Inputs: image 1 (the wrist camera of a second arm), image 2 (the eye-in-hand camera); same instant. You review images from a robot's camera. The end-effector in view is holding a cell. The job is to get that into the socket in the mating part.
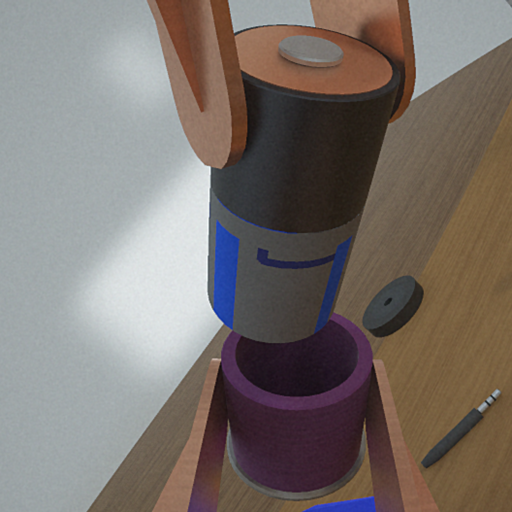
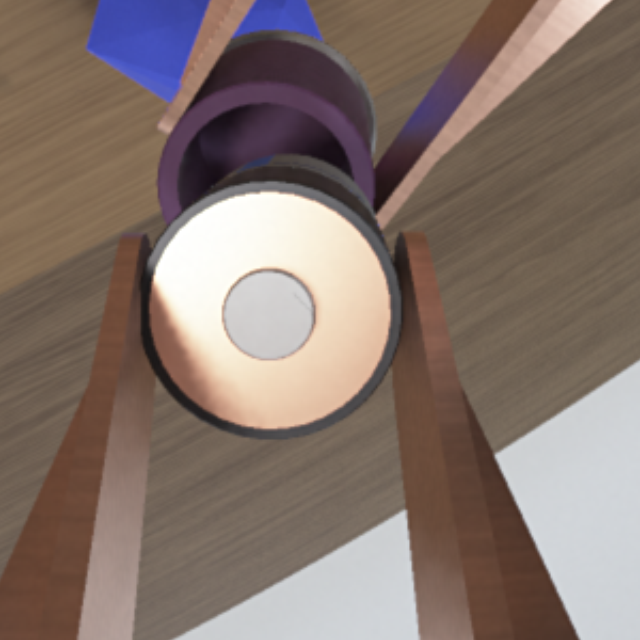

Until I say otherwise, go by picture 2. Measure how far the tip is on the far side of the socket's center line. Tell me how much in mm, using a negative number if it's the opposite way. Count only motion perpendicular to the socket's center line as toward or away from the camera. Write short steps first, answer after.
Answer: Picture 2: tip at (287, 246), socket at (265, 188)
Picture 1: tip at (272, 291), socket at (296, 351)
Let g be the gap along the axis, d the offset away from picture 2's camera, and s the offset to the right in picture 2
s ≈ 4.3 mm
In picture 2 it looks 7.5 mm out along the axis: 0.33 g + 0.94 d - 0.04 s = 7.5
In picture 1 it looks 11.9 mm out along the axis: 0.73 g + 0.62 d - 0.29 s = 11.9
Solving: g = 15.8 mm, d = 2.6 mm
Answer: +2.6

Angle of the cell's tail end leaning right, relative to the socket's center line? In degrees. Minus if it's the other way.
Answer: -2

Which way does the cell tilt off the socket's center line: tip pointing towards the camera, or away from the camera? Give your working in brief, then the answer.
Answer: If it were straight, the cell would be seen about 22° from end-on
It's seen about 8° from end-on
Its tail end leans 22 - 8 = 14° towards the camera, so its tip points away from the camera
Answer: away
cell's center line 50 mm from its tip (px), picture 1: (310, 55)
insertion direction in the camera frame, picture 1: [0.00, 0.82, 0.57]
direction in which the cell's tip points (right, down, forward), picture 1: [-0.14, 0.67, 0.73]
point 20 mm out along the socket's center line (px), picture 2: (257, 236)
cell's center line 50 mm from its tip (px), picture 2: (269, 313)
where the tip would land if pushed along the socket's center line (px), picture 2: (291, 208)
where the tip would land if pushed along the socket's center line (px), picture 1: (273, 349)
